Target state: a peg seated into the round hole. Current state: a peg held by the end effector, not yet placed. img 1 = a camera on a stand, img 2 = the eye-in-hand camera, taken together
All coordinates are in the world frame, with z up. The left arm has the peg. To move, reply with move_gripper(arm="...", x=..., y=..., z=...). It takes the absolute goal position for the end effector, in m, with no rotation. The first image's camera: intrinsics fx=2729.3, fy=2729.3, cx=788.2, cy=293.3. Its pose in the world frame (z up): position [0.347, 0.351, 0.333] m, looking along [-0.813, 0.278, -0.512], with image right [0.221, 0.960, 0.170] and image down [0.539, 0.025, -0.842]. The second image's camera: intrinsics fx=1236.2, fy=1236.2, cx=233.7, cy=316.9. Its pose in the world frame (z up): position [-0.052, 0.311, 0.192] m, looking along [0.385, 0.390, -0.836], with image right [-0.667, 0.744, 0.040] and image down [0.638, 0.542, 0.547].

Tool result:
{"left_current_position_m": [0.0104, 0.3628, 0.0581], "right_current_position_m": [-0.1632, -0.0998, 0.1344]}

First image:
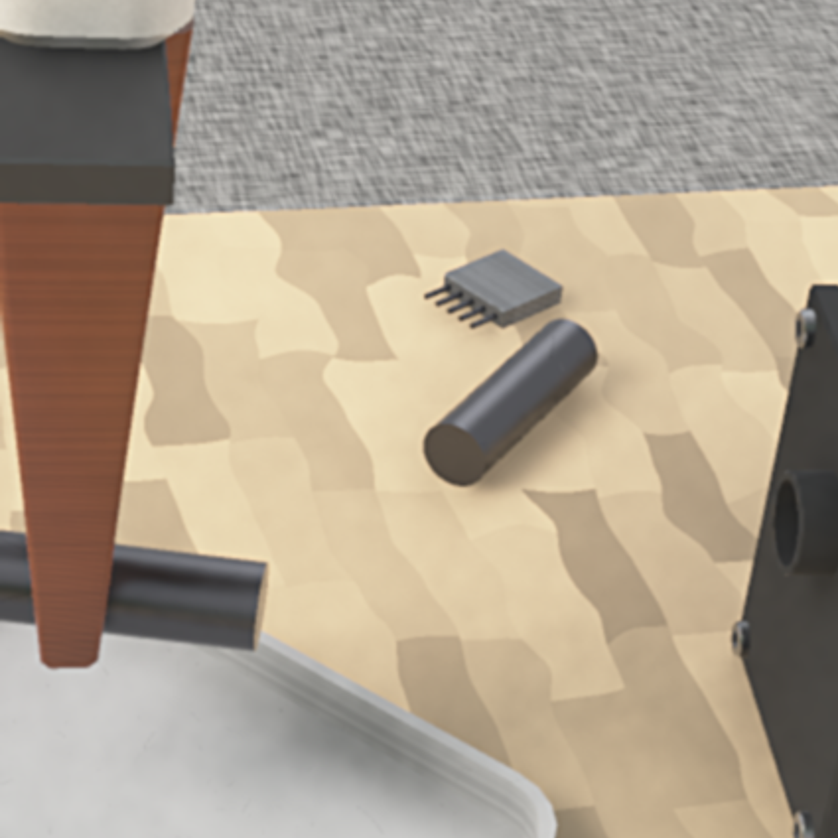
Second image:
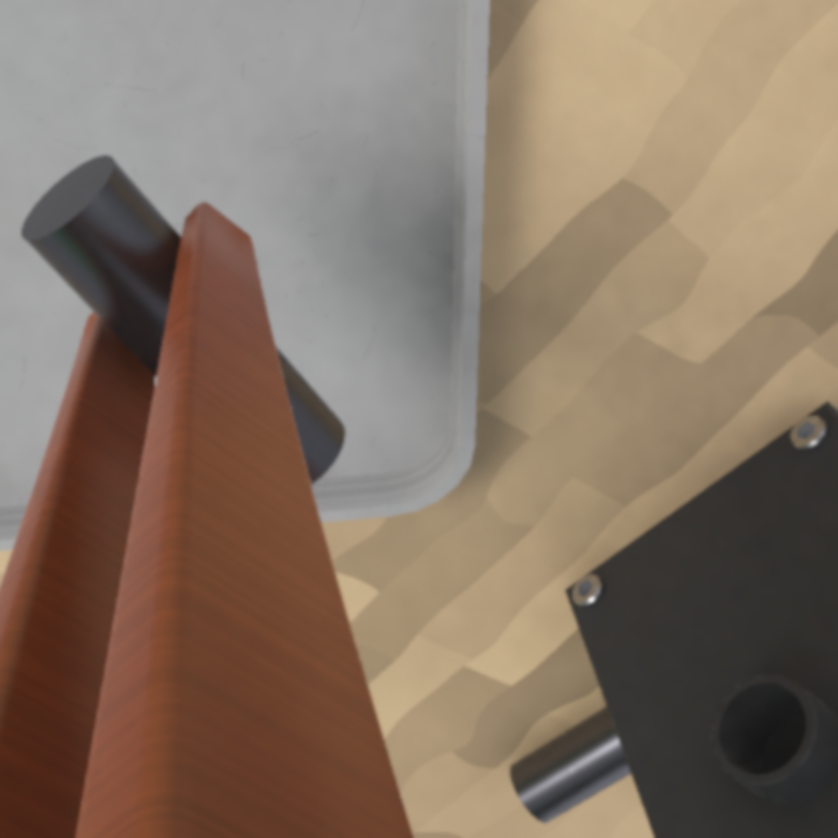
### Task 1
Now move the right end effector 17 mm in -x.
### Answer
move_gripper(arm="right", x=-0.1802, y=-0.0998, z=0.1344)
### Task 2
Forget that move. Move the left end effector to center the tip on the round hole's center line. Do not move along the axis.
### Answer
move_gripper(arm="left", x=-0.0002, y=0.3628, z=0.0663)
